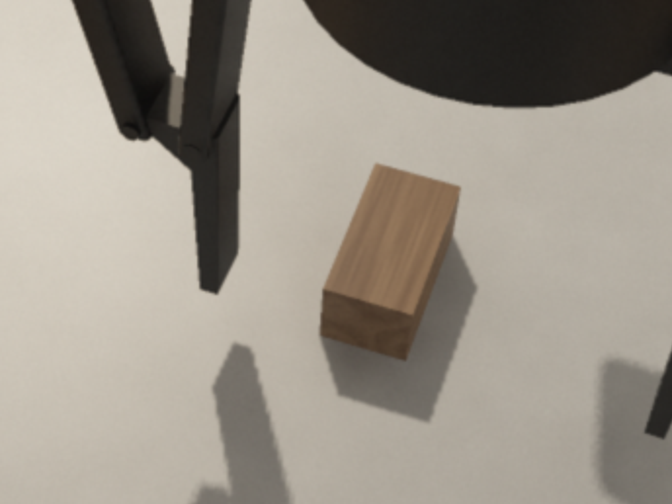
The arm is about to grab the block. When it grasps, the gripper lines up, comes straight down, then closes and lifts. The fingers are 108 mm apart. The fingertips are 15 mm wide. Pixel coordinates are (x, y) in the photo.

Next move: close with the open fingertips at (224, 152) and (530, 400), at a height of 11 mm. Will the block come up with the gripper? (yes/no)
yes
